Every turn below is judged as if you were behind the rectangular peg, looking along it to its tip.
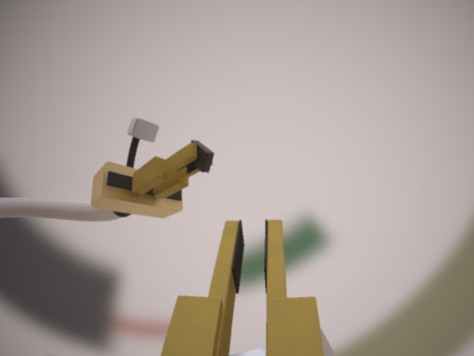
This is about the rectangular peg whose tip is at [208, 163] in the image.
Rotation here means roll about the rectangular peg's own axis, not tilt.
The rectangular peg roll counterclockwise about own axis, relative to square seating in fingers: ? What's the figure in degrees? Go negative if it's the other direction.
-16.1
